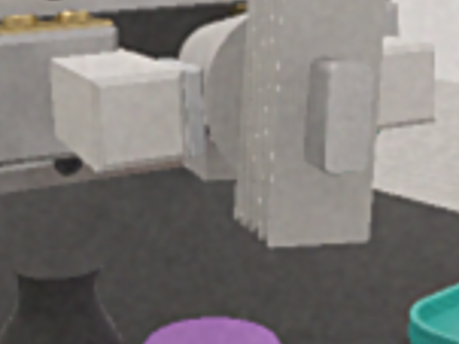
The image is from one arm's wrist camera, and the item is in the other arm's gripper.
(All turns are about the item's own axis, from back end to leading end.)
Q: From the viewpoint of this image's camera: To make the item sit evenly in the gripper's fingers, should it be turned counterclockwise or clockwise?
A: counterclockwise
